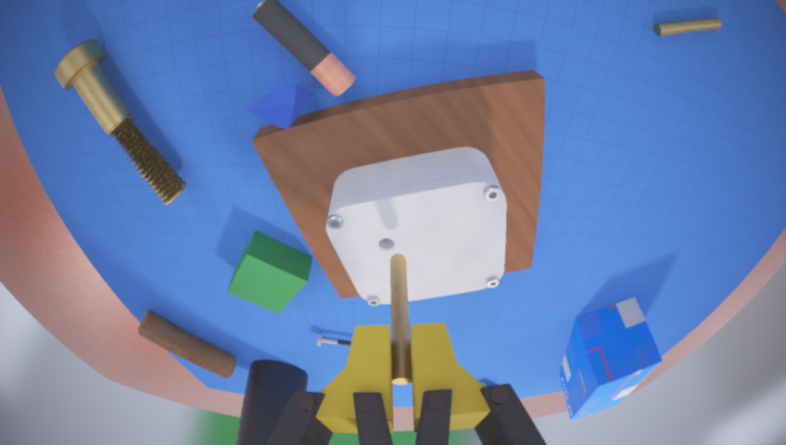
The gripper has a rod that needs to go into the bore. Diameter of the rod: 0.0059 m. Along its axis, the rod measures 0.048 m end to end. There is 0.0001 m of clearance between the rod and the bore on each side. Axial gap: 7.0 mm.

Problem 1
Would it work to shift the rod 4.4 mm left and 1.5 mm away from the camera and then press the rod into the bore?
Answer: Yes. It's already straight, so go ahead.
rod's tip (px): (397, 255)
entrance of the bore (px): (386, 244)
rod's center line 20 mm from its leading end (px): (399, 300)
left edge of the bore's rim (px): (378, 244)
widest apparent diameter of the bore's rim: 15 px
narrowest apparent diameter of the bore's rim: 11 px
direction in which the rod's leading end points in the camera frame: [-0.02, -0.68, 0.73]
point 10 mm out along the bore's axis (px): (386, 264)
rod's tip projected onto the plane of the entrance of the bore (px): (397, 241)
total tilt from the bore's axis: 0°
